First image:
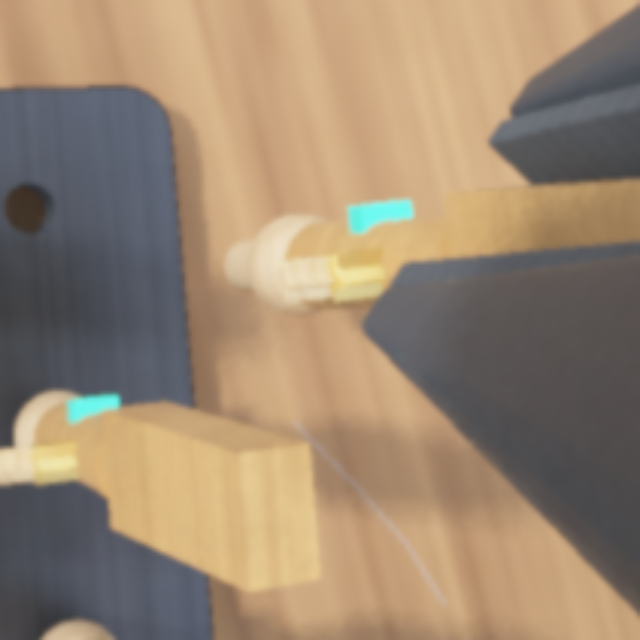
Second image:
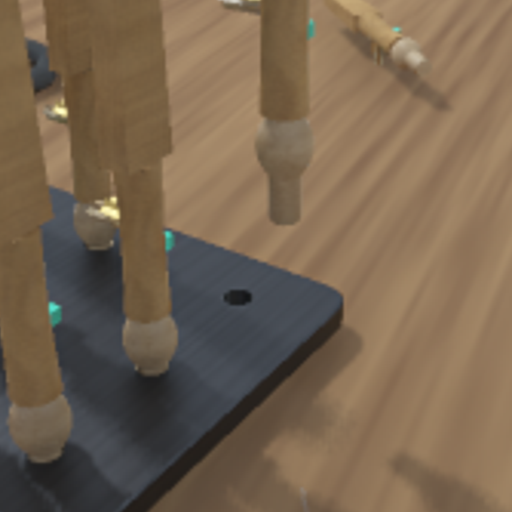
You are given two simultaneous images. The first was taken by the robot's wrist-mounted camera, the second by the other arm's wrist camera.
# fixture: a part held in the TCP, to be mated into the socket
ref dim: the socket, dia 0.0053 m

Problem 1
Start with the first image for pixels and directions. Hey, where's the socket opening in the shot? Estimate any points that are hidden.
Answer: (29, 208)
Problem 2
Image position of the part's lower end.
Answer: (249, 265)
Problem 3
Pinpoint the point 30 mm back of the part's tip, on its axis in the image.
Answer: (398, 264)
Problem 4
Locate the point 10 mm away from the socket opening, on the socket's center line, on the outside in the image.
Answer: (49, 199)
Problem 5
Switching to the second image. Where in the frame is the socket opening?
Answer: (238, 297)
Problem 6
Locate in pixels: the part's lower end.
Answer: (285, 217)
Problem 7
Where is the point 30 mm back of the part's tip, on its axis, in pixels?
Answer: (284, 20)
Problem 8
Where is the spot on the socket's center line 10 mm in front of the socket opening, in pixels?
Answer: (237, 248)
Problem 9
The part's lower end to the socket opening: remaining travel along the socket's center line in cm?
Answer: 2.41 cm
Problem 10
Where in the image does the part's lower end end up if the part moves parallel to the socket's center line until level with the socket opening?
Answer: (283, 349)
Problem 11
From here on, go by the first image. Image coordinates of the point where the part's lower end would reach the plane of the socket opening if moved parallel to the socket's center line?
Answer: (172, 274)
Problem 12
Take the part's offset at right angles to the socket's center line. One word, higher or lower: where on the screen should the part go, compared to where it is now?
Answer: higher
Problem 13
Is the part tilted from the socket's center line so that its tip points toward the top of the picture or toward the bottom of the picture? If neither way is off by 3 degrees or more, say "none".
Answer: none
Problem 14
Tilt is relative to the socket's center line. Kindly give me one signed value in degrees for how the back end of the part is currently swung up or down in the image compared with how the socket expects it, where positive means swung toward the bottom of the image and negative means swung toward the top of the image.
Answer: +2°
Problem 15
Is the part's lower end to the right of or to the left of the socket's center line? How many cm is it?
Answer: right, 1.55 cm
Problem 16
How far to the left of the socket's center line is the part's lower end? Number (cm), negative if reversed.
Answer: -1.55
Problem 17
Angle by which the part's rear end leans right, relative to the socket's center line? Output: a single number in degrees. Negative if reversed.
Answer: 1
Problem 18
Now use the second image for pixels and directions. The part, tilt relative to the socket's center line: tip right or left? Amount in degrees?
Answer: right, 1 degree
